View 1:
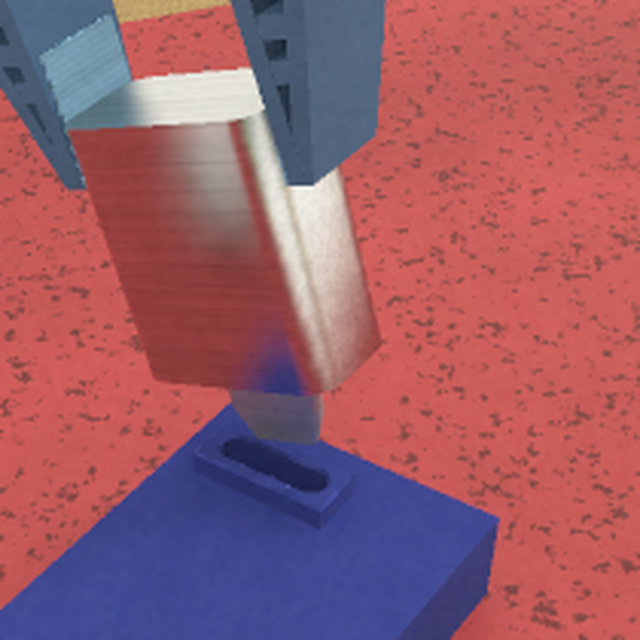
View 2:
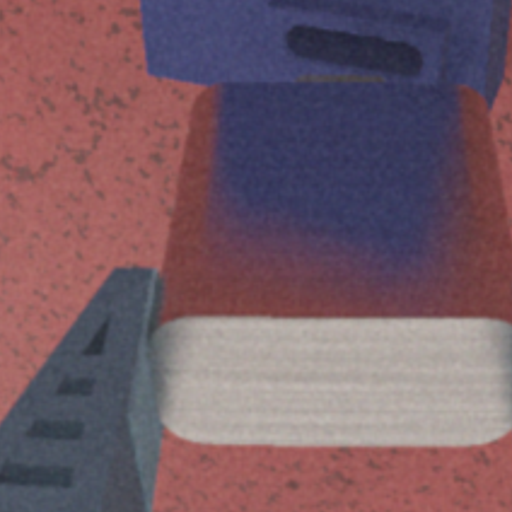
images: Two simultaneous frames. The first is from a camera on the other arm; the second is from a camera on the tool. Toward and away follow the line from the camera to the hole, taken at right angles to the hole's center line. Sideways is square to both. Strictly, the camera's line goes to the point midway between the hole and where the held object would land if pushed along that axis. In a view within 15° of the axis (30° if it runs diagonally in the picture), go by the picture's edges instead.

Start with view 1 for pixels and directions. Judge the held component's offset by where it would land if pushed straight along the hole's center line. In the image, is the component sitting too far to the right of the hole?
Yes
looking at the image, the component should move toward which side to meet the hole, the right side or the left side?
the left side
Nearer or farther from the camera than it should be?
farther
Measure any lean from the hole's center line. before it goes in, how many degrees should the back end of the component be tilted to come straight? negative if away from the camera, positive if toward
+11°
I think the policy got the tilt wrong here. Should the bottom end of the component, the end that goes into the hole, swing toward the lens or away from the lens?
away
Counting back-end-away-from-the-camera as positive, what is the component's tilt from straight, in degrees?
11 degrees
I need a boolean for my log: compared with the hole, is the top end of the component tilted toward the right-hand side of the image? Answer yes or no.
no
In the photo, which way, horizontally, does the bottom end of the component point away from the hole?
Right
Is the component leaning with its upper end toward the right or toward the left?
Its upper end is leaning toward the left.
